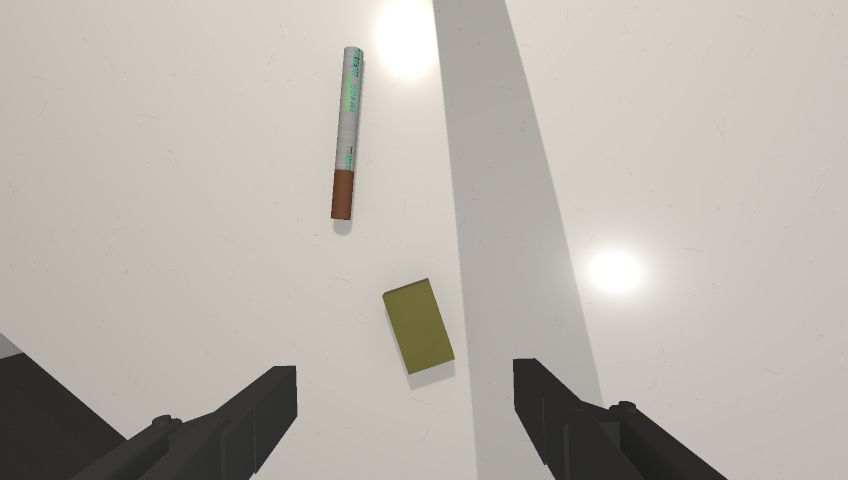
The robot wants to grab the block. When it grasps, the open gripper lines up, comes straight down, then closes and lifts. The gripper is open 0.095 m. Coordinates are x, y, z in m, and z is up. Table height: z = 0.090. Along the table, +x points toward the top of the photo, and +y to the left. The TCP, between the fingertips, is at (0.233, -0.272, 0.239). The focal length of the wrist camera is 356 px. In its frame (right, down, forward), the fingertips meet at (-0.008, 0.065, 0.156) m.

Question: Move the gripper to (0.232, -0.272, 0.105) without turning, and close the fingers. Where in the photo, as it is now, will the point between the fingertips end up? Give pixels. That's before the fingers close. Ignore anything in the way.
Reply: (413, 320)

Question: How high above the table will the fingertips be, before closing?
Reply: 0.015 m

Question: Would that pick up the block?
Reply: Yes

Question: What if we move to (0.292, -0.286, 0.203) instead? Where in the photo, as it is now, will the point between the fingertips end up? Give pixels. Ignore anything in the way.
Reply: (434, 251)

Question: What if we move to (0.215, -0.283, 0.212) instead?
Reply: (429, 400)

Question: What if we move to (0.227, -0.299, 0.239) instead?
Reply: (466, 400)

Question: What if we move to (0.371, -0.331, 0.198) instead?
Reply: (514, 107)
